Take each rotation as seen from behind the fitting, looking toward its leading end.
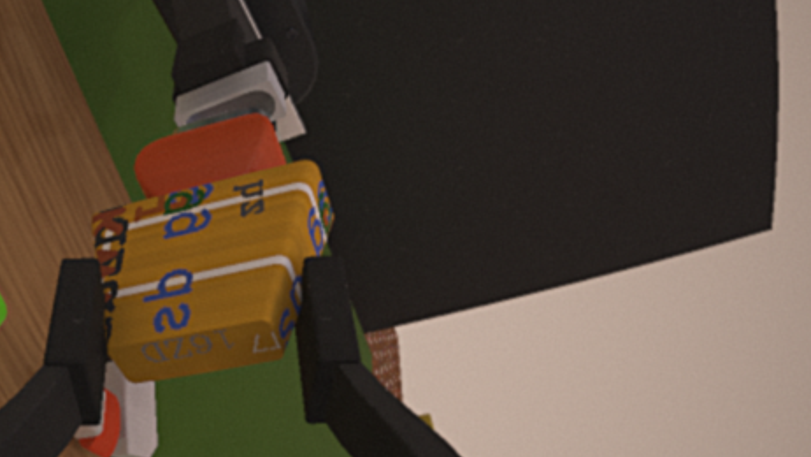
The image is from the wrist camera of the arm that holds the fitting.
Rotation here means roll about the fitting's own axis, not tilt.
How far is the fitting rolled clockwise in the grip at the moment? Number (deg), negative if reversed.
-20
